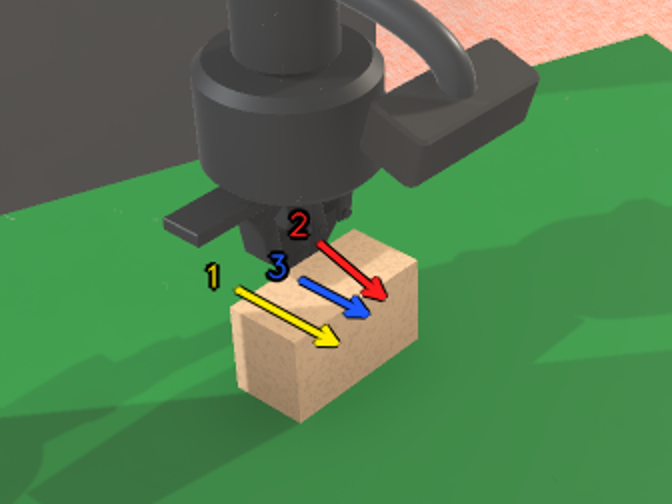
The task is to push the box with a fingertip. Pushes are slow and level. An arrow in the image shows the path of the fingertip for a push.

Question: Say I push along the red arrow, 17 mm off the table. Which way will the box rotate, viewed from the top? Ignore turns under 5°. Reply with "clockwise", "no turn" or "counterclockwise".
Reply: clockwise
